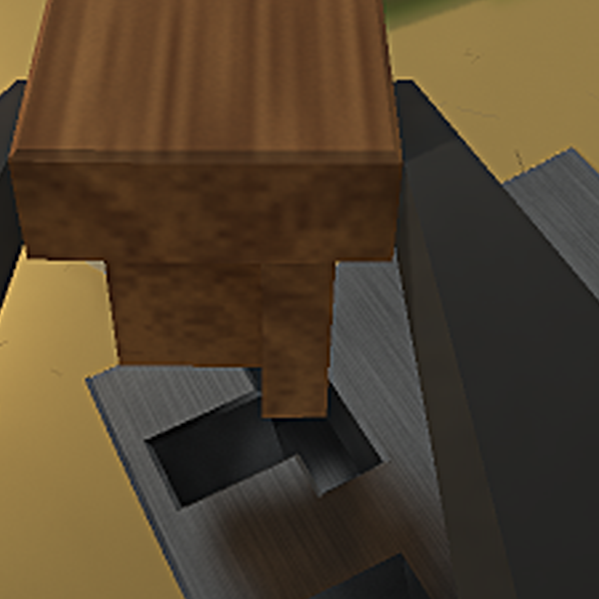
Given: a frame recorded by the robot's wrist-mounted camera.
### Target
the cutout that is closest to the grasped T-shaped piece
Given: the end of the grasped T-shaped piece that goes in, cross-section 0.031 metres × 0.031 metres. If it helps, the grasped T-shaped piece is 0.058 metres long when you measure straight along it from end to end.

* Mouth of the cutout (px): (252, 432)
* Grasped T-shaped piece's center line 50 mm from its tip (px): (212, 87)
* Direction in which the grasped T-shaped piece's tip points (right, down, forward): [0.00, 0.81, 0.58]
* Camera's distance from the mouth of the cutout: 21.3 cm
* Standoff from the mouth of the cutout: 28.6 mm
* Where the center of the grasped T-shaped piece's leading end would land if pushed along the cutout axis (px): (257, 435)
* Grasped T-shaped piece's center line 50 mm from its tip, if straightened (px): (141, 94)
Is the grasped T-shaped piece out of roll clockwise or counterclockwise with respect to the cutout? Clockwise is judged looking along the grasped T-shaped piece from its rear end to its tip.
Clockwise
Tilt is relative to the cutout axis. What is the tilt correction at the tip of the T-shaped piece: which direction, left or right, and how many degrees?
Right, 10°
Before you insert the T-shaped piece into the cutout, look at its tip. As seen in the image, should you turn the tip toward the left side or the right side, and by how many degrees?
The right side, 10 degrees
